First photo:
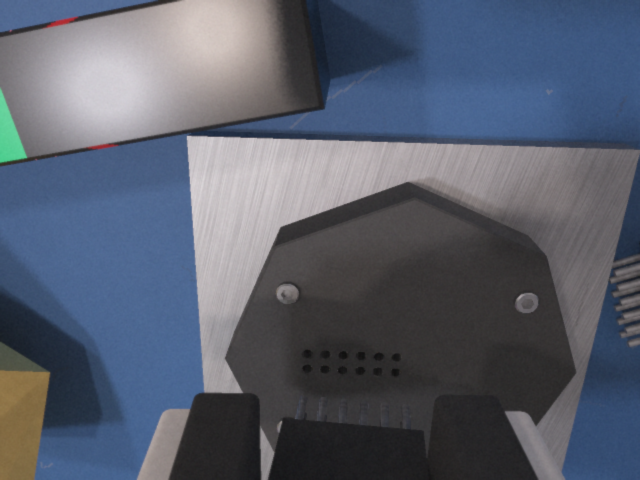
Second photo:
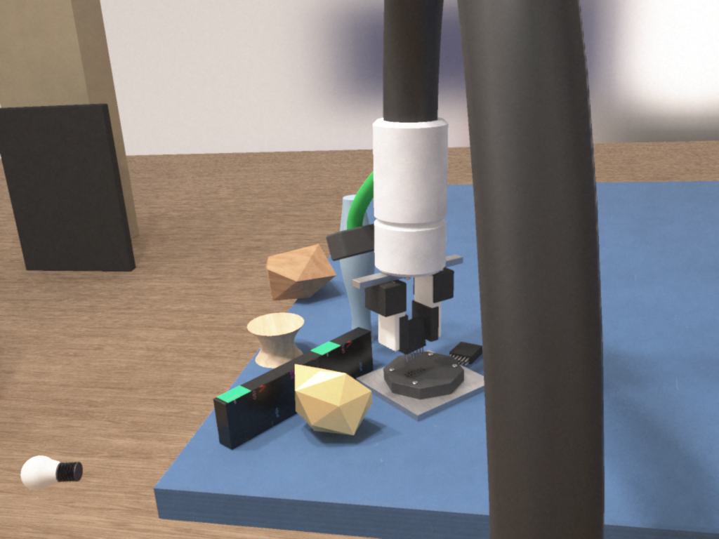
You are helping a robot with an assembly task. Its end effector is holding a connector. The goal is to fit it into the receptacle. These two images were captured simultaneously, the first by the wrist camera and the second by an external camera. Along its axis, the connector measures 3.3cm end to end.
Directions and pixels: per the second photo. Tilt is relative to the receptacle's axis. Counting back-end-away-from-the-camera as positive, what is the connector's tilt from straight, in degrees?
-2 degrees

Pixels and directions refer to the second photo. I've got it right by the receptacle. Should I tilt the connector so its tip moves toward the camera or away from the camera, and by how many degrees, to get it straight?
Tip toward the camera, 2°

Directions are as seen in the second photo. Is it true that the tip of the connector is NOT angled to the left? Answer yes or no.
yes
